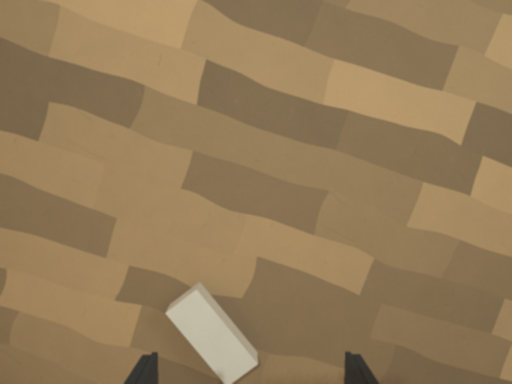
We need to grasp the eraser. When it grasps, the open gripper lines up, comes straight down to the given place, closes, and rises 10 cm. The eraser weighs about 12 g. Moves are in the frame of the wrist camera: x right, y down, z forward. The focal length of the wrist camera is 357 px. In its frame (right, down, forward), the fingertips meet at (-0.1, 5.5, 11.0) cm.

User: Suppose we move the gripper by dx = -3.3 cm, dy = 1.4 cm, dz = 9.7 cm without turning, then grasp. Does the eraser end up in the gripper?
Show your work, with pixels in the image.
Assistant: Open fingertips: (147, 310) and (246, 310)
Their height above the table: 0.5 cm
Way in: clear.
The fingers overlap it by 0.8 cm from their tips.
Width at the pads: 3.3 cm
Once gripped, the pads press on it about 5° from head-on.
Weight: about 12 g
Center of mass: (213, 333), 1.7 cm horizontally from the middle of where it's gripped
The pads can hold that.
Answer: Yes.
